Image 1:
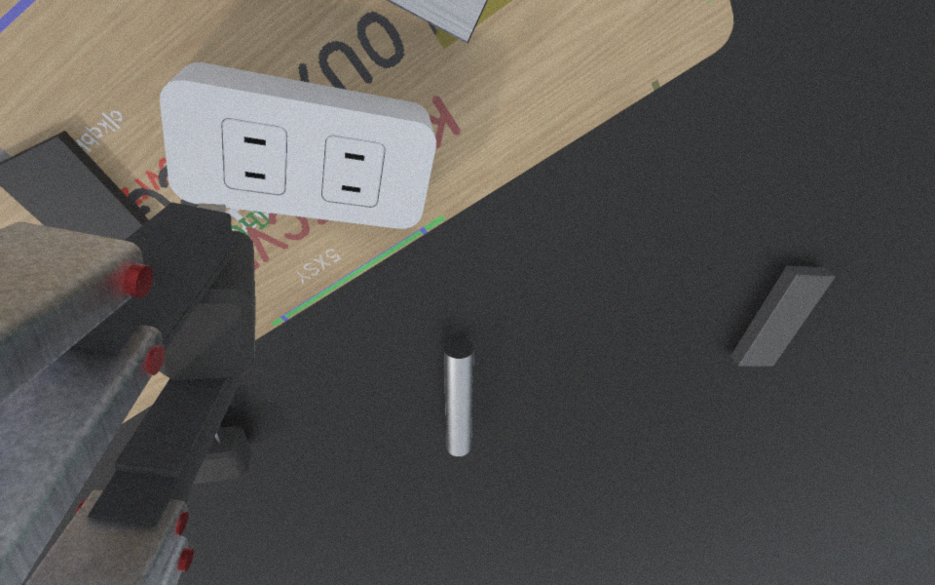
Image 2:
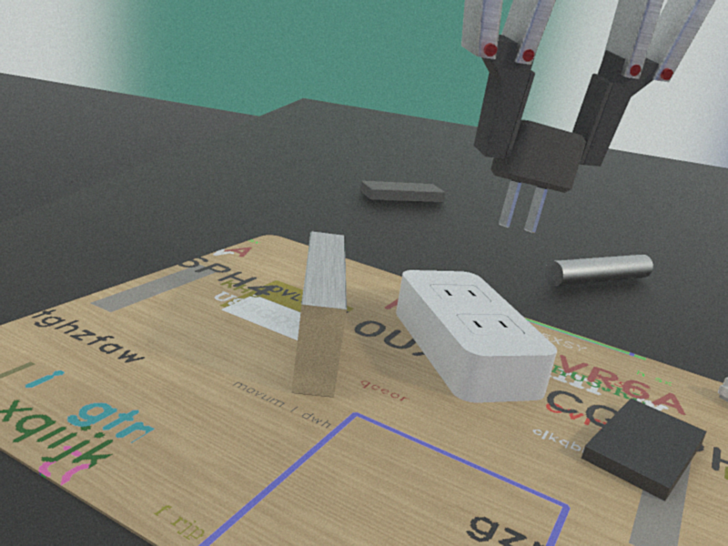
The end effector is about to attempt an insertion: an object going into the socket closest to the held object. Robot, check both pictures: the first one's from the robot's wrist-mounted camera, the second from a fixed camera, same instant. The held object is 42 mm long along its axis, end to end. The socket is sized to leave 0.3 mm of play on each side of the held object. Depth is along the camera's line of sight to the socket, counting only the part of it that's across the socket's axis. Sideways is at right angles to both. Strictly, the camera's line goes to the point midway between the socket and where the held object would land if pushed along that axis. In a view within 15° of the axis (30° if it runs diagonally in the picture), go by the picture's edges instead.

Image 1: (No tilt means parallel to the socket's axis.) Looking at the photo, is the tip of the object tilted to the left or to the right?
To the left.
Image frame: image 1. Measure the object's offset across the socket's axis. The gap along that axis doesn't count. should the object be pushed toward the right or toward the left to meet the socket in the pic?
toward the right
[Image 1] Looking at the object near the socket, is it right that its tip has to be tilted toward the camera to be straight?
No
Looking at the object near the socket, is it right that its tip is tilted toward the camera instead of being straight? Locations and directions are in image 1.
Yes
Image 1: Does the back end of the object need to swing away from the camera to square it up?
No
